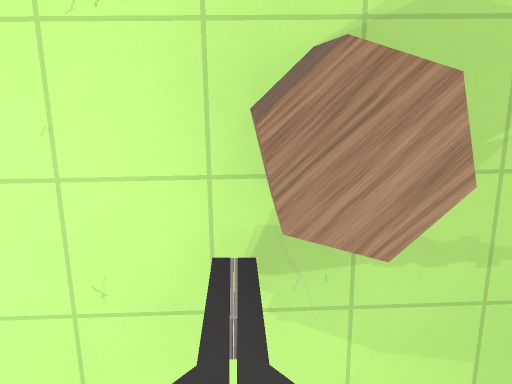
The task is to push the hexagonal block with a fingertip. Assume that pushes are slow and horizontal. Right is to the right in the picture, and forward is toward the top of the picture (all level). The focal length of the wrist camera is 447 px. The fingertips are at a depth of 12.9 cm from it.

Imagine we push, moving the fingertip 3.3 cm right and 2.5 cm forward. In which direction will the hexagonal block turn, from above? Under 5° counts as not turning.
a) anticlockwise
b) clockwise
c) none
a
